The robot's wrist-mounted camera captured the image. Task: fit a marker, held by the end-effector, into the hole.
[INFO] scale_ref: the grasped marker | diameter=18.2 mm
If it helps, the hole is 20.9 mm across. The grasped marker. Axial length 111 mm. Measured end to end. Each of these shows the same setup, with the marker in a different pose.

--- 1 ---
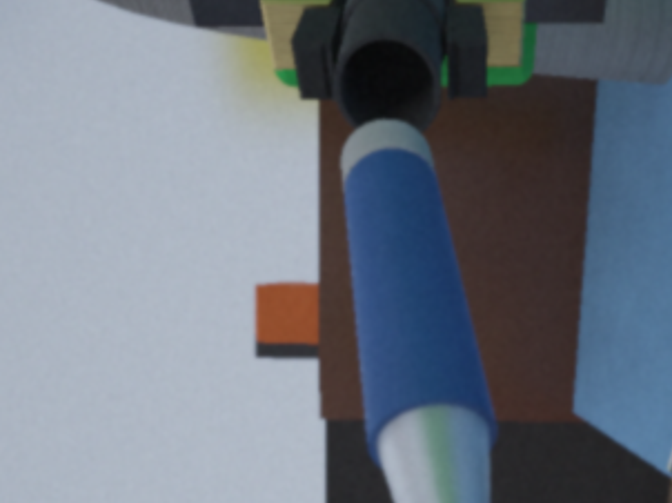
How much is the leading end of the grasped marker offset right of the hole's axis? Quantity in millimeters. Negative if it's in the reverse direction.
+1.3

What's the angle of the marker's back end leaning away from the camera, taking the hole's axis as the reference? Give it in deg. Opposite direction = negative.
+4
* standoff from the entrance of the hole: 20.9 mm

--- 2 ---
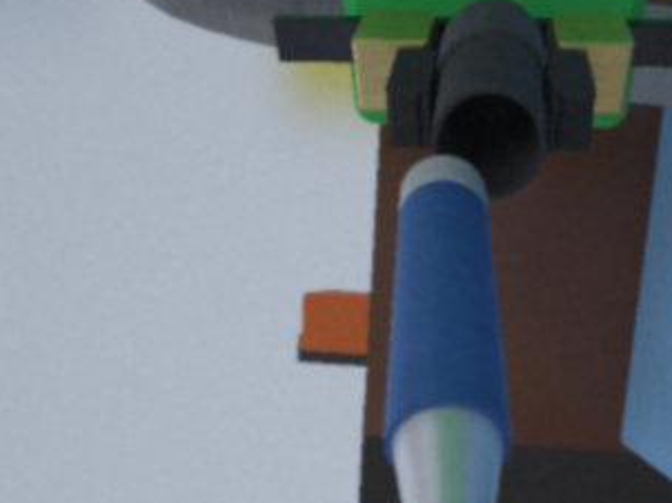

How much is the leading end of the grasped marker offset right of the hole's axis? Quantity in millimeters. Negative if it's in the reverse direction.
-8.6

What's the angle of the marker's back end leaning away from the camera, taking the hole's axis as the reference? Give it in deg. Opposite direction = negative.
0
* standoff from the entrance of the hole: 0.7 mm

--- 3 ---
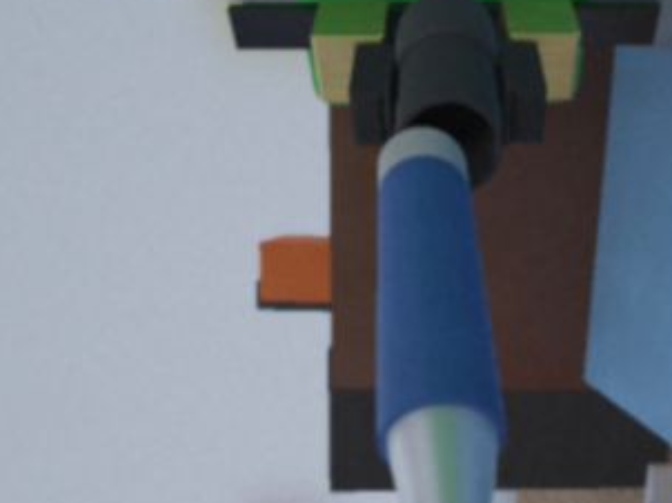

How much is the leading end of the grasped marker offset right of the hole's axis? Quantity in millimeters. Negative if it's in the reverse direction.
-5.9

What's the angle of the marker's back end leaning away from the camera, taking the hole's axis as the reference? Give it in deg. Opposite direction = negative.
0
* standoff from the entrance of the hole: 10.1 mm

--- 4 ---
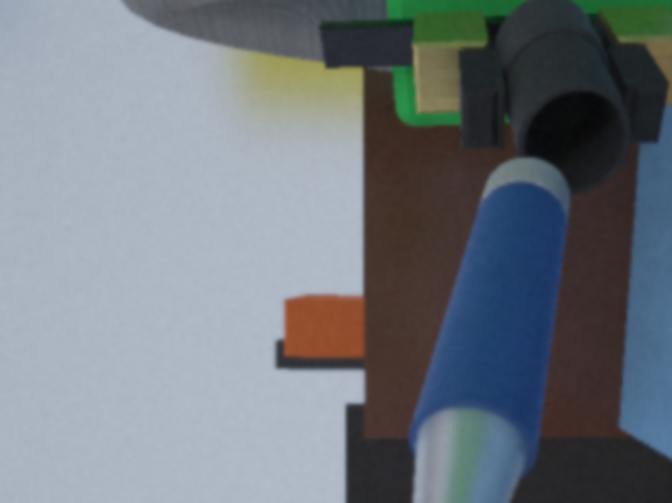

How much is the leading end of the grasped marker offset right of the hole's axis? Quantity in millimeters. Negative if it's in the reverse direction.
-12.1
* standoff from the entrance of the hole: 4.2 mm

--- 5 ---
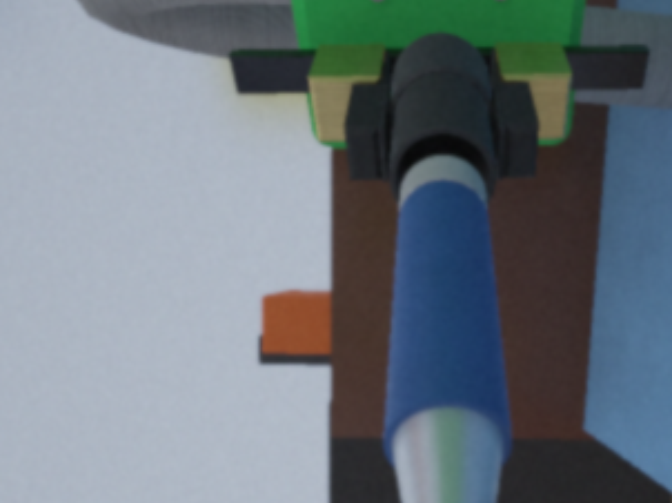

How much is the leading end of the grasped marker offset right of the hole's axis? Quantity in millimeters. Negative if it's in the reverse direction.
0.0

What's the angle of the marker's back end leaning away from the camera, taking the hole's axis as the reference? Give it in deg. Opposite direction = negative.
0
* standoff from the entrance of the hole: 6.3 mm

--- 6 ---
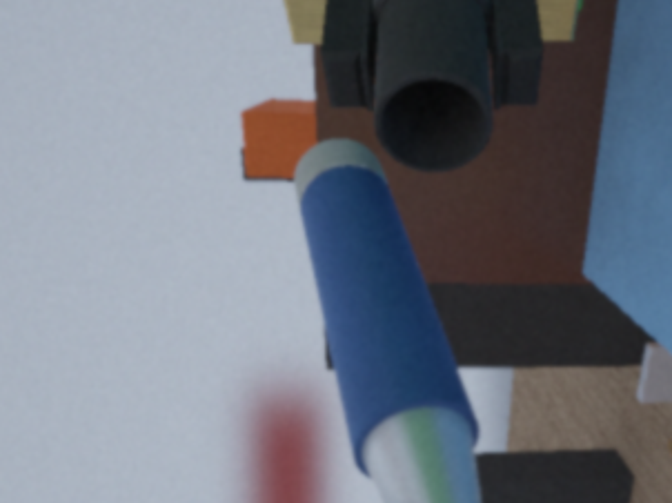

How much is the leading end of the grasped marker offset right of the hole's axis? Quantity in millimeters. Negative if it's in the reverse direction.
-18.7

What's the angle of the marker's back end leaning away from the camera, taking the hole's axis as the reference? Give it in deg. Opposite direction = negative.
-13
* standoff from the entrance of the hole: 5.1 mm

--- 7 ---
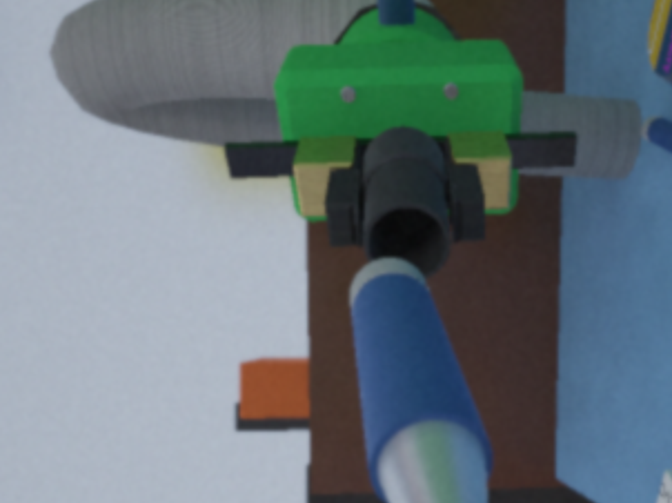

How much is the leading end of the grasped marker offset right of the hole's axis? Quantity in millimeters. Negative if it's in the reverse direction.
-4.8

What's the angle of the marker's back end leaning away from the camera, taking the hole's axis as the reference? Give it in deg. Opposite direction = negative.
-11
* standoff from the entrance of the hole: 29.2 mm

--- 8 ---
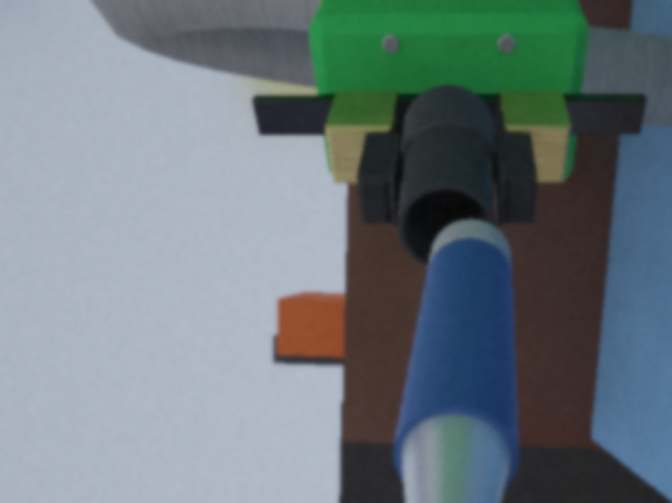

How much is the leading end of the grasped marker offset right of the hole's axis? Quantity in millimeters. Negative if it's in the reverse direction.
+5.7

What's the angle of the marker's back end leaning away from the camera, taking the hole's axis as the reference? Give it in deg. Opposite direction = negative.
-10
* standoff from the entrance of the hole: 11.1 mm
